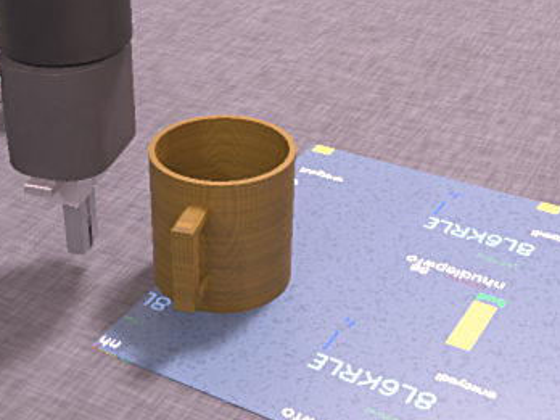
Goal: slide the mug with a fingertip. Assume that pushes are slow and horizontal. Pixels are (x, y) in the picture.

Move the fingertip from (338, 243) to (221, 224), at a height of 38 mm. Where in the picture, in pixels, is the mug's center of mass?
(218, 227)

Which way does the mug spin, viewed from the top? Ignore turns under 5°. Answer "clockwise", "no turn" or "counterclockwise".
no turn
